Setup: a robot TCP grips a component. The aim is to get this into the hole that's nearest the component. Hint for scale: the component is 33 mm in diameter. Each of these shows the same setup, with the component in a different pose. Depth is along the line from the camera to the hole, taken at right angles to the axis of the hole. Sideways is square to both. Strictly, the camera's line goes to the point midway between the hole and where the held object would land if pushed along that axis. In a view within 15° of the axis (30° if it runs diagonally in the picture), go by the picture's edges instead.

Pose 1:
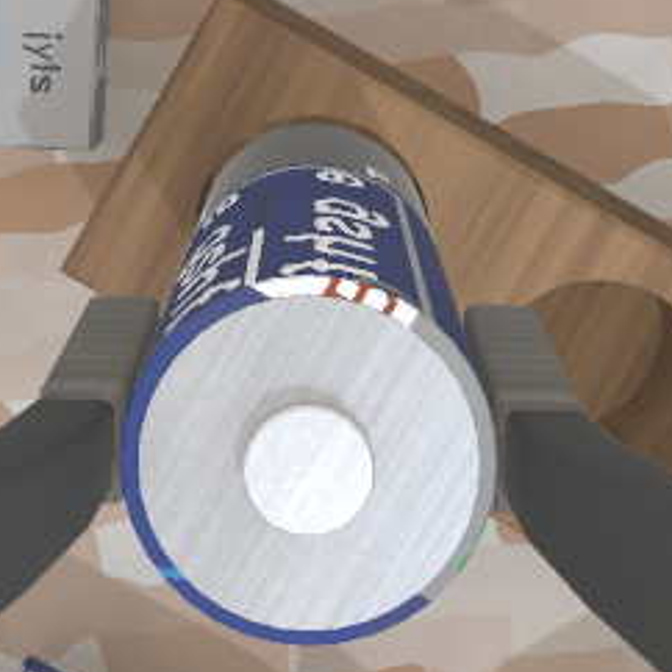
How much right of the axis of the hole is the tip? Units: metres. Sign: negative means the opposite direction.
0.000
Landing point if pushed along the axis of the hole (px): [313, 234]

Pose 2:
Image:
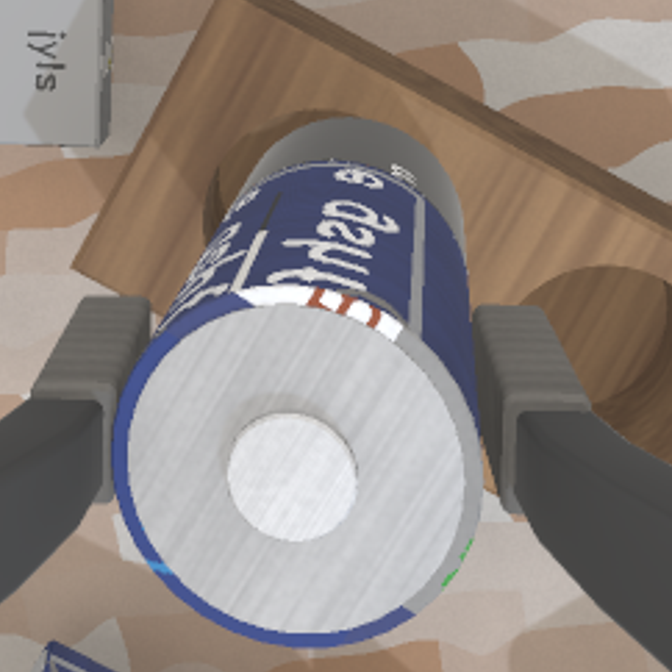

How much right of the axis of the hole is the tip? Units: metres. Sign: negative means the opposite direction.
0.005
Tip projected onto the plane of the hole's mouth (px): [350, 223]

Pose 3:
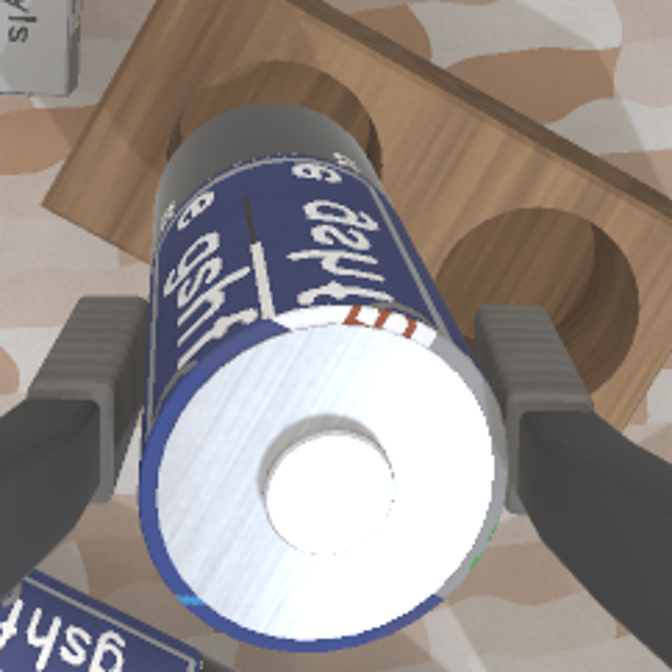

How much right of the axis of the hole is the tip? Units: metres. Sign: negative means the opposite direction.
-0.001
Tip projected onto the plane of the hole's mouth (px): [268, 180]

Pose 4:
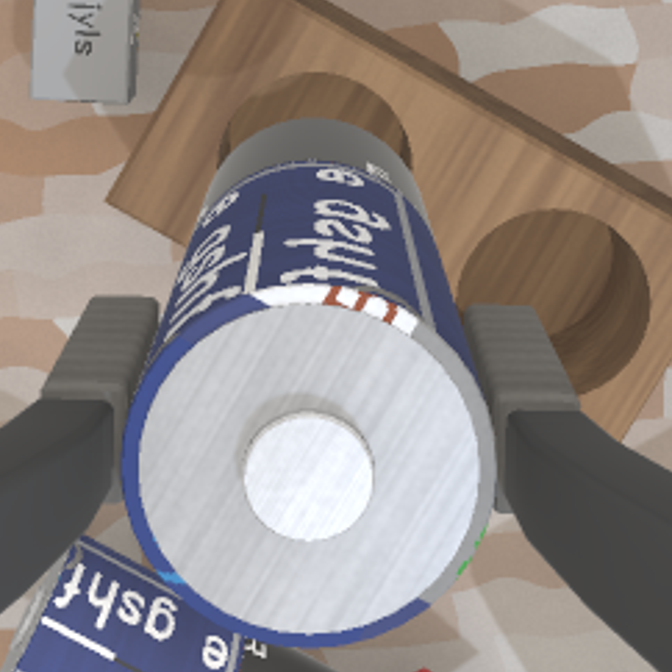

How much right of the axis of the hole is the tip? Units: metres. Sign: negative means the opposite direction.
0.000
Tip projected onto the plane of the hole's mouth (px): [314, 168]

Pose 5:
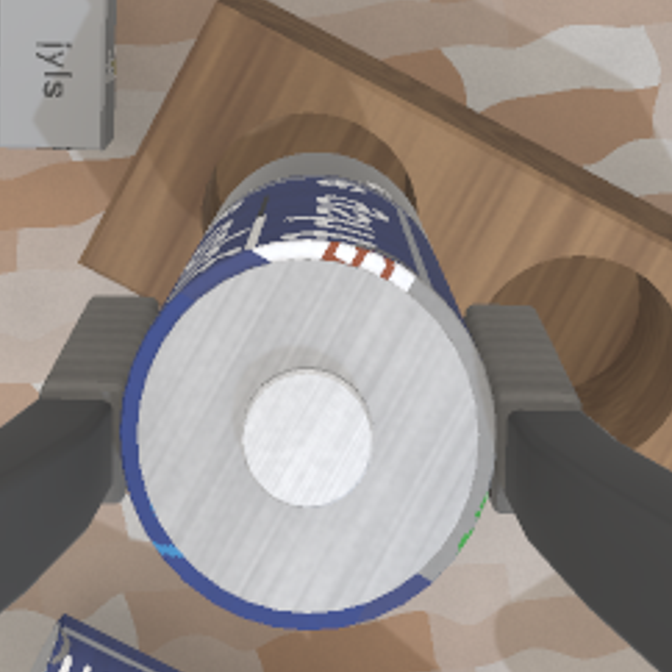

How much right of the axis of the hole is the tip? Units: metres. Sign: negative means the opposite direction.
0.001
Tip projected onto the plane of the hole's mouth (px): [317, 234]

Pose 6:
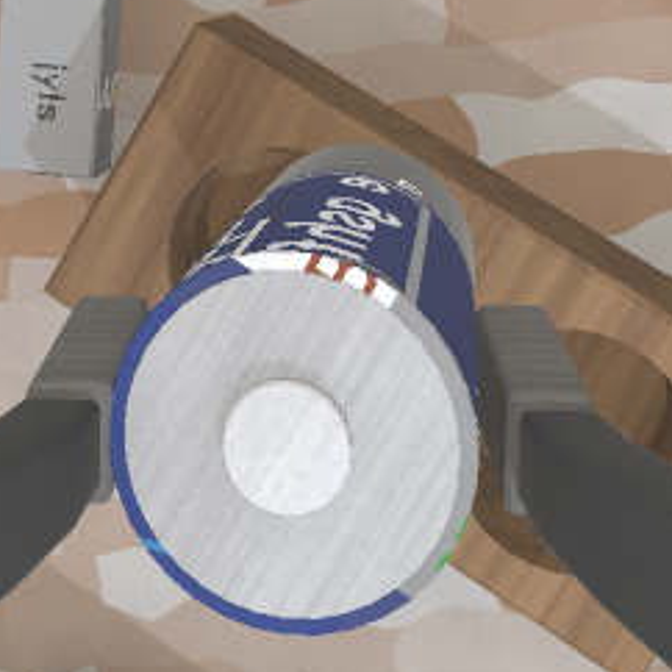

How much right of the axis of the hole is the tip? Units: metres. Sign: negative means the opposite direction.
0.010
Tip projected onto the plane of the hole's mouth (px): [360, 255]

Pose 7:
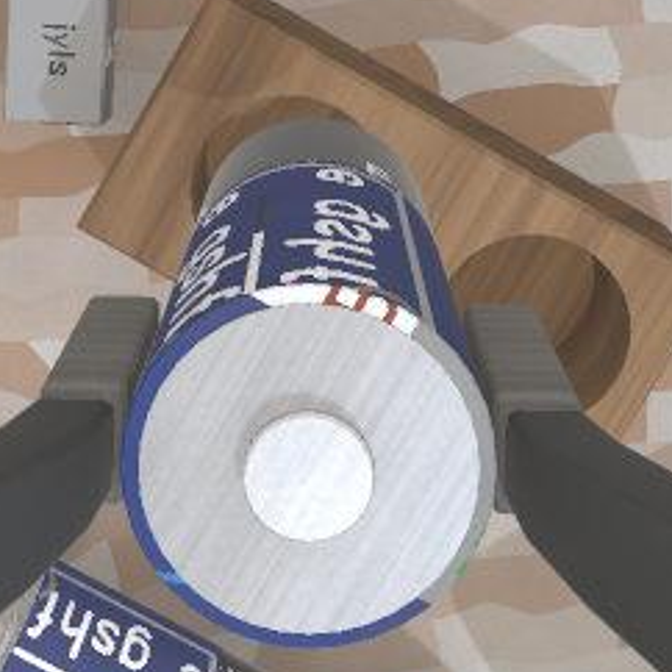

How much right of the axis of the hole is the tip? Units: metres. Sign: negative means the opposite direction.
0.004
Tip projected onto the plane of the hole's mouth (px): [314, 173]

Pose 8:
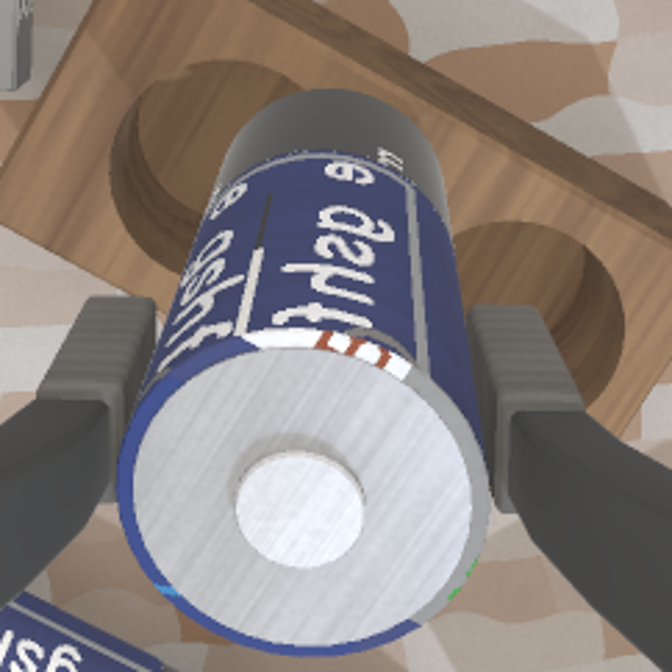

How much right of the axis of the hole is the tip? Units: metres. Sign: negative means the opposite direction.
0.016
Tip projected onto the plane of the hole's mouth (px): [331, 191]
